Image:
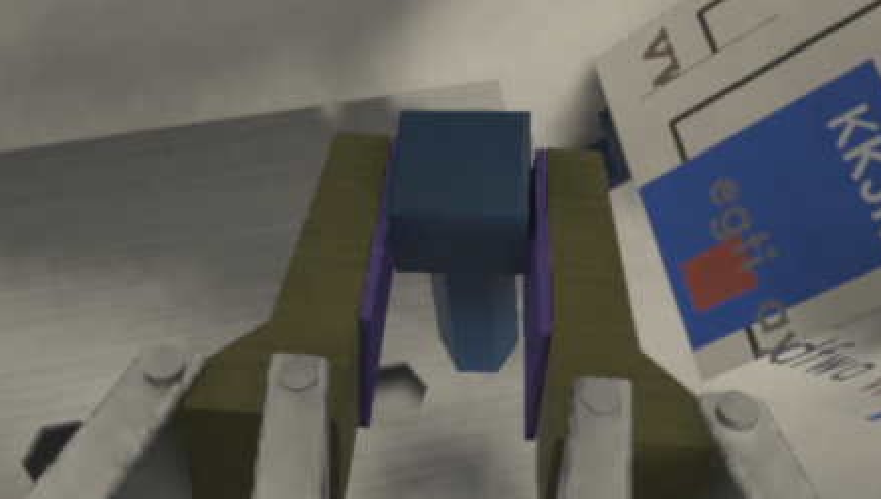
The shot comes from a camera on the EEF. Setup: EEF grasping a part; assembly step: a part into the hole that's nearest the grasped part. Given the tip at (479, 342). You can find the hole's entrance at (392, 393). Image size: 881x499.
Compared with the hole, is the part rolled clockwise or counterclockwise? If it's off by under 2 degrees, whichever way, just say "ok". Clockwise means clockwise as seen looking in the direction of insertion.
clockwise
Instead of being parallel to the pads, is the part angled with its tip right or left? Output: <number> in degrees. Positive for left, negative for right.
-6
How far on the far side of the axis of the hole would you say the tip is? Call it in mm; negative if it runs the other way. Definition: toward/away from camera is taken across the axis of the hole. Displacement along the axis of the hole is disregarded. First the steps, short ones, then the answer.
Tip at (479, 342), hole at (392, 393)
Gap along the axis ≈ 37.8 mm
Pushed straight in, it lands at (471, 408)
Its miss has a component of 13.5 px to the near side
Scale that way ≈ 4.83 px/mm
Offset = 13.5 / 4.83 = 2.8 mm
Final answer: -2.8
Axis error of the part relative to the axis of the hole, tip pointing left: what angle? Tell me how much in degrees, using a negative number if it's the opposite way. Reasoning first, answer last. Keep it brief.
Tip at (479, 342)
50 mm back along its center line: (460, 158)
If it were straight, that would be at (497, 210)
The difference has a component of 36.6 px left
At about 7.12 px/mm, that's 36.6 / 7.12 = 5.1 mm
Its back end leans asin(5.1 / 50) = 6° that way, so its tip points right
Final answer: -6
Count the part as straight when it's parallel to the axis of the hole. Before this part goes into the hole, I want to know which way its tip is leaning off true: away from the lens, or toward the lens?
Toward the lens
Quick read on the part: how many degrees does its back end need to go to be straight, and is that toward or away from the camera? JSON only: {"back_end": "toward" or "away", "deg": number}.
{"back_end": "toward", "deg": 10}
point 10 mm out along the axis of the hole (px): (391, 377)
